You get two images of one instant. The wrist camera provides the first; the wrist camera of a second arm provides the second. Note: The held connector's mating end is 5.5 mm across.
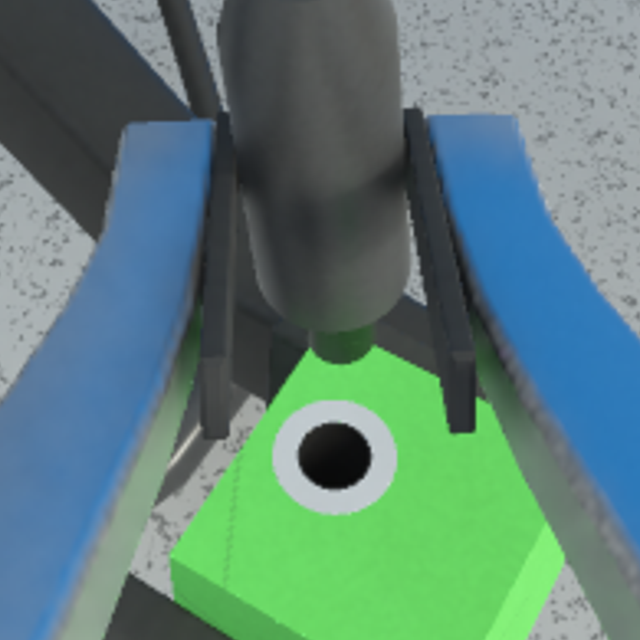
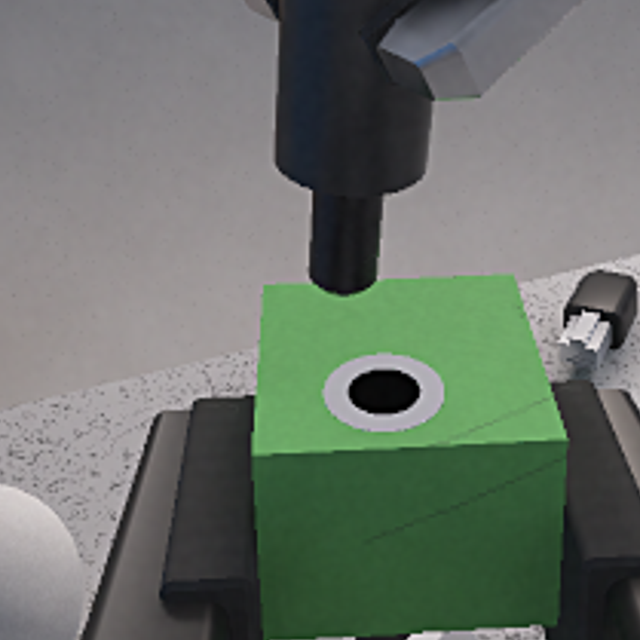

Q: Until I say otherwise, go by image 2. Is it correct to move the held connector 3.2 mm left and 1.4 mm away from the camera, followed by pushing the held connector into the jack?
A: No. That move goes the wrong way. Swing the held connector's rear end 5° left, pivoting on its tip. Move the held connector 3.2 mm right and 1.4 mm away from the camera. Then push it straight in.
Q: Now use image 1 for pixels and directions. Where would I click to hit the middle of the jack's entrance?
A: (334, 455)
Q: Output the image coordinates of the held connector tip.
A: (341, 338)
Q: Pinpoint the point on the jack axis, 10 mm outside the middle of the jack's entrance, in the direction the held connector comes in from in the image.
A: (334, 388)
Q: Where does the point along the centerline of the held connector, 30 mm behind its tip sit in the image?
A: (315, 107)
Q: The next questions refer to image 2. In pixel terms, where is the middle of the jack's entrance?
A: (384, 391)
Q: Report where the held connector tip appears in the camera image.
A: (342, 282)
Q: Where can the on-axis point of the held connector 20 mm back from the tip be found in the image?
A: (358, 49)
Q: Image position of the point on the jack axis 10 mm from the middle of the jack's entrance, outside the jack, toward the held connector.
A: (382, 288)
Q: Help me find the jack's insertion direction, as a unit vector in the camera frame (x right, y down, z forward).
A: [0.01, 0.94, 0.33]
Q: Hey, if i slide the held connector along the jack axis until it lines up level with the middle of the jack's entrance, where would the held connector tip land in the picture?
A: (345, 403)
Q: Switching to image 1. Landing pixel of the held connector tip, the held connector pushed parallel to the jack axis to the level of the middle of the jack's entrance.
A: (341, 417)
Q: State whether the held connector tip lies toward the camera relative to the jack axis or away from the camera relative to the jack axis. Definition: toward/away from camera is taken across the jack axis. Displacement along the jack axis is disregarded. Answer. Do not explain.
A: away
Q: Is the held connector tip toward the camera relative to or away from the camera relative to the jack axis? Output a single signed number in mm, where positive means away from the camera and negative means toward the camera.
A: 3.5
